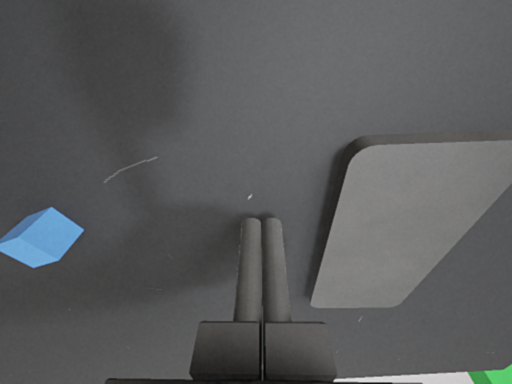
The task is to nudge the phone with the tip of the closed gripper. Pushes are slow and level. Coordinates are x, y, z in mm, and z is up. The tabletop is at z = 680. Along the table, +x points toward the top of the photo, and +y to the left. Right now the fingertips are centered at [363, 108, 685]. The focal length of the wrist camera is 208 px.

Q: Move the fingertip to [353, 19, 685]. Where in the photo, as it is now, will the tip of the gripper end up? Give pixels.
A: [407, 241]

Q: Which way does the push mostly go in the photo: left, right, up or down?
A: right

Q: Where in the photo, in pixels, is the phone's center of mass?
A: [379, 250]

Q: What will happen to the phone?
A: It slides, and turns clockwise by about 20° (seen from above).
